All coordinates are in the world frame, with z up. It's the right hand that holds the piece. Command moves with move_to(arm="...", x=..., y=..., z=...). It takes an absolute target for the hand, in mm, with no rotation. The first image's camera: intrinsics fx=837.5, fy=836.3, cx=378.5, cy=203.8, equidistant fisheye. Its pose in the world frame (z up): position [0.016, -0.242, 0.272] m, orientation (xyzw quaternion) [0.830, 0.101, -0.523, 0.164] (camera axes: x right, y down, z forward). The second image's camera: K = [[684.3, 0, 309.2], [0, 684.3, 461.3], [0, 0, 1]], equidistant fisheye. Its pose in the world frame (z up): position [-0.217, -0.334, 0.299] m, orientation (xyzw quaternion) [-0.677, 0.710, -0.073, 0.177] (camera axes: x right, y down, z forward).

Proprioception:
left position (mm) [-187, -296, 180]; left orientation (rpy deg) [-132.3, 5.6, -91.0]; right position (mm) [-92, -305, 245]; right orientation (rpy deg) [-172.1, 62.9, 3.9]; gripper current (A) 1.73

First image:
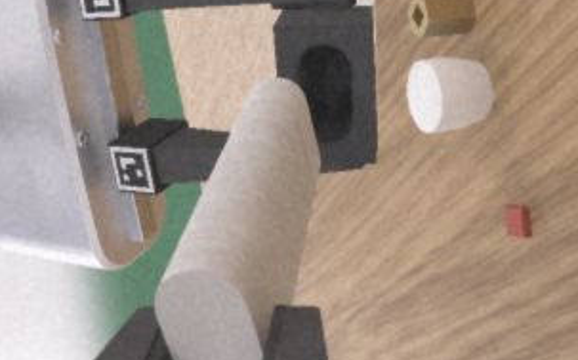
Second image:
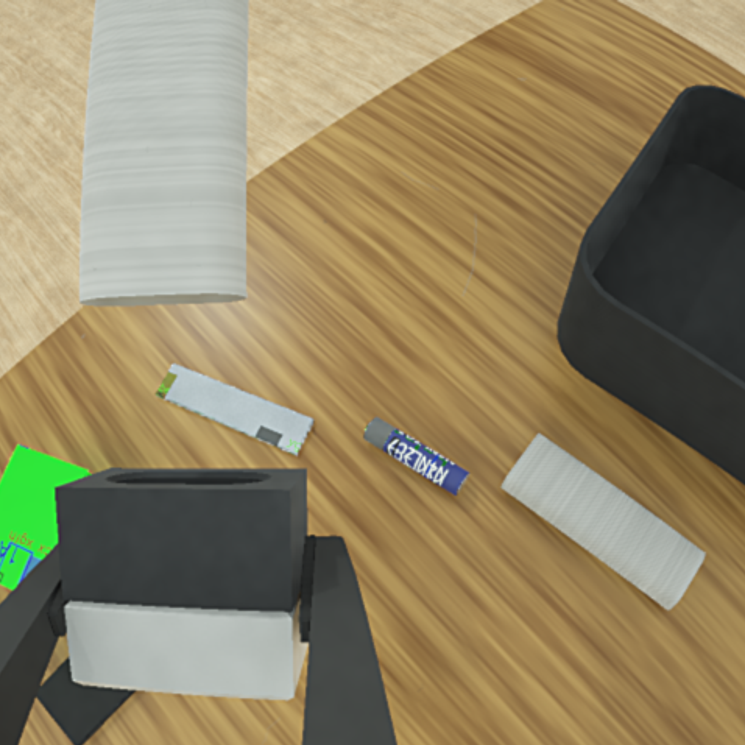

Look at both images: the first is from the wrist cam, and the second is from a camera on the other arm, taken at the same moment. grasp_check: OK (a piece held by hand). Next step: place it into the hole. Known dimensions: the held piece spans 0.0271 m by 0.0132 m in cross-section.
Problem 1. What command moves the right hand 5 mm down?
move_to(arm="right", x=-92, y=-305, z=240)
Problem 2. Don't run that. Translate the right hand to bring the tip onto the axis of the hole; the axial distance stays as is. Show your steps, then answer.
Now at [-92, -305, 245]
Move by [3, -1, -6]
x: -92 + 3 = -89
y: -305 - 1 = -306
z: 245 - 6 = 239
=> move_to(arm="right", x=-89, y=-306, z=239)
